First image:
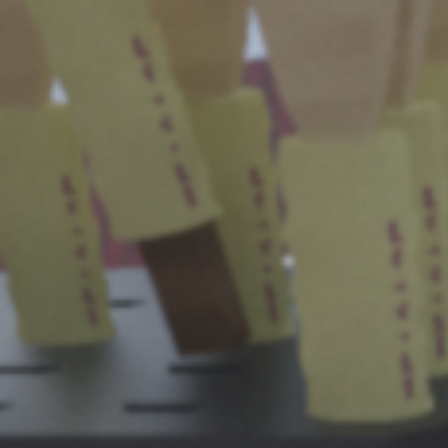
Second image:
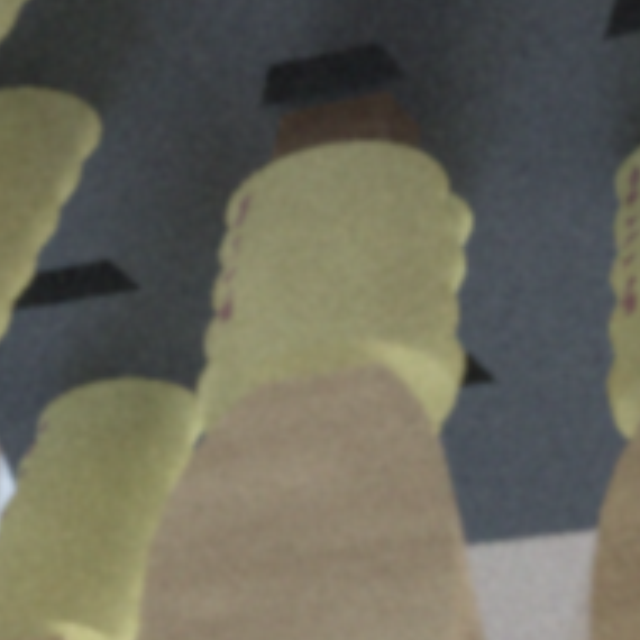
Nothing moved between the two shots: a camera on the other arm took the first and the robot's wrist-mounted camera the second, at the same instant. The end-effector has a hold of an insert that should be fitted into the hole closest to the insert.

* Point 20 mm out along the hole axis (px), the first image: [175, 188]
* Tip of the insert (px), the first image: [210, 349]
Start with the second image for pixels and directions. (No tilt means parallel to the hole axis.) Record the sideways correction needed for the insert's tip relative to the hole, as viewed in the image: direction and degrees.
Right, 4°
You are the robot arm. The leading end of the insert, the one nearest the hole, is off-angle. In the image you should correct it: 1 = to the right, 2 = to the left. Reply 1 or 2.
1
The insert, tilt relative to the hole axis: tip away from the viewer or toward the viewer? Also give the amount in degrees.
Away, 10°
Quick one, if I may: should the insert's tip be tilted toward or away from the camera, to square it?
Toward
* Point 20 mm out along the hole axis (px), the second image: [281, 222]
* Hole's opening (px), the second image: [328, 73]
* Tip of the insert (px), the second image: [340, 120]
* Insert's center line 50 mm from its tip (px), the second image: [324, 491]
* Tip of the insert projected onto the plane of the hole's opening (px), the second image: [342, 111]
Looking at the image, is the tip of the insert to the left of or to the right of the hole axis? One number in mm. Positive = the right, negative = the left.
1.7
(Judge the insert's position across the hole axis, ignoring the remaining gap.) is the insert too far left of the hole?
no
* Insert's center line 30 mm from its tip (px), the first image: [117, 84]
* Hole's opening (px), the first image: [204, 368]
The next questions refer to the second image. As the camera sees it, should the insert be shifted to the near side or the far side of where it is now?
the near side
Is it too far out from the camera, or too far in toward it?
Too far out from the camera, 2.4 mm.
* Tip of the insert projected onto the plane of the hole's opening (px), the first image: [212, 360]
